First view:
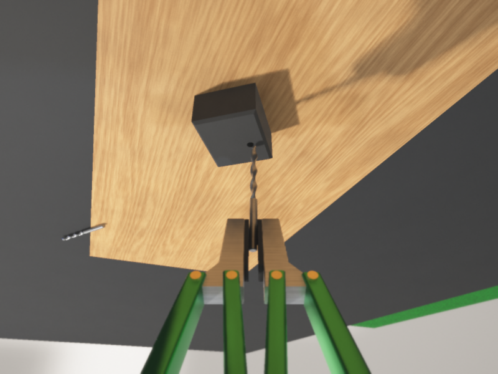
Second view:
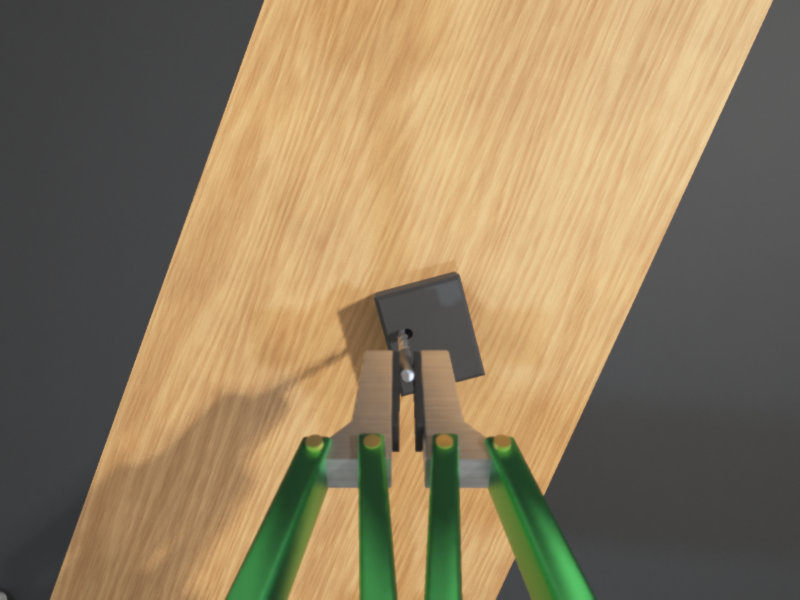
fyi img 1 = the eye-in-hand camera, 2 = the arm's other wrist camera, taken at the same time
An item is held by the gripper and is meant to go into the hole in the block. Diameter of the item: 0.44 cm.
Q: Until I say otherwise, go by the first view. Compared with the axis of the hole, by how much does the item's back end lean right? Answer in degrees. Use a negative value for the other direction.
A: -1.1
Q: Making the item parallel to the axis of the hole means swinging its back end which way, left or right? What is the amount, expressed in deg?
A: Right, 1.1°
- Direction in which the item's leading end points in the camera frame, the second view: [-0.02, -0.13, 0.99]
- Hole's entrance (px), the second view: (407, 333)
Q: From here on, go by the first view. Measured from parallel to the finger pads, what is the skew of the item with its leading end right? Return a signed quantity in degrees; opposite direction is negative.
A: +1.1
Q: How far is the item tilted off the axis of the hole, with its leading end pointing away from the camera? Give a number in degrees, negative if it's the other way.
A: +0.7
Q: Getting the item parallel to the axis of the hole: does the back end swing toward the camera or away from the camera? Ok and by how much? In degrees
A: Away, 0.7°
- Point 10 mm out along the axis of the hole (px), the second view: (407, 338)
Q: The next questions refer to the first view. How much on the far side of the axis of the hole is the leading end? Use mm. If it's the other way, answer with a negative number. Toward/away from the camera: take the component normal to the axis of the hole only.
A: +0.4
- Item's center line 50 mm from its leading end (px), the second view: (405, 362)
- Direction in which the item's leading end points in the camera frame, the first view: [0.02, -0.83, 0.55]
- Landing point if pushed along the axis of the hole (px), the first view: (254, 145)
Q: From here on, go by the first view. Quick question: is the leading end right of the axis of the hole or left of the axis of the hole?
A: Right
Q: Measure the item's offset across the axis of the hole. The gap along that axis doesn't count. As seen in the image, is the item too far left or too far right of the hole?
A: Too far right
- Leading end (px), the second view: (402, 333)
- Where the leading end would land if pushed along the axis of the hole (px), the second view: (402, 333)
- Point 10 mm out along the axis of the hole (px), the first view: (250, 157)
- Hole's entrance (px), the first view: (250, 144)
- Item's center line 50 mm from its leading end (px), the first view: (253, 219)
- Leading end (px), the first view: (254, 147)
